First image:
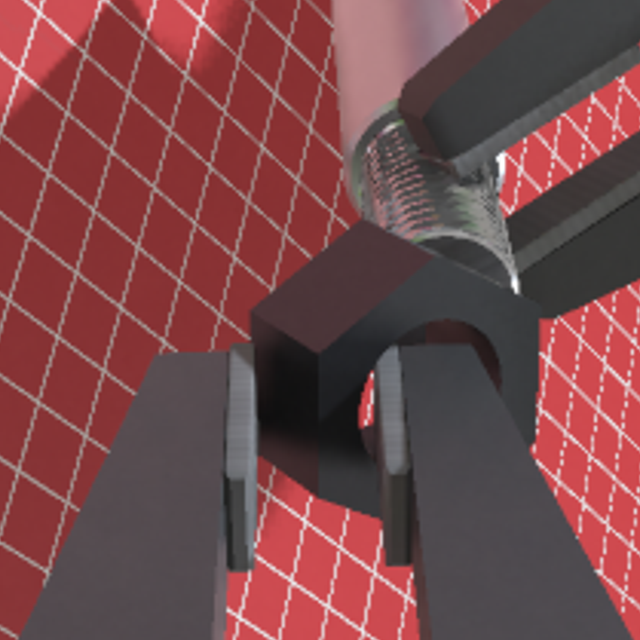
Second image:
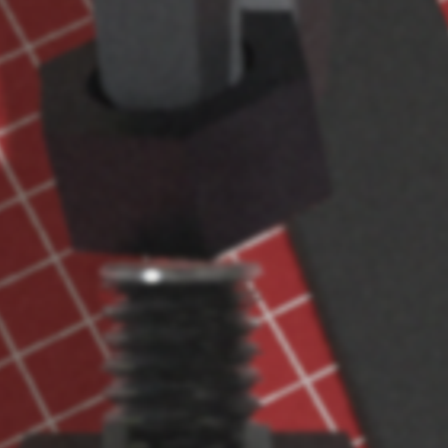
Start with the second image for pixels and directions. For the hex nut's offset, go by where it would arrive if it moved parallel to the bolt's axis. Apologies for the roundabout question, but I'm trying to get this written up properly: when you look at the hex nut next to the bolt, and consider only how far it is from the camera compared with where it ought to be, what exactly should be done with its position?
Move it closer to the camera

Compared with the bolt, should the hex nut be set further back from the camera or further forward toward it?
Further forward

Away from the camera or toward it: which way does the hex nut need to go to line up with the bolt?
toward

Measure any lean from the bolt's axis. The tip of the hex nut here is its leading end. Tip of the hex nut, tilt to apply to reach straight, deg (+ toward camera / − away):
28.3°

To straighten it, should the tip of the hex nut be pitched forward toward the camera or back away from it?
The tip should be pitched forward toward the camera.

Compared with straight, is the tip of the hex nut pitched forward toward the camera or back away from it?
The tip is pitched back away from the camera.

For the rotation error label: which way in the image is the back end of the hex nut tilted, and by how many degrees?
Left, 10.6°

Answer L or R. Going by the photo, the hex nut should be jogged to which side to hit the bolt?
L

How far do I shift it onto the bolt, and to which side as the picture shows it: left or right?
1.3 mm to the left
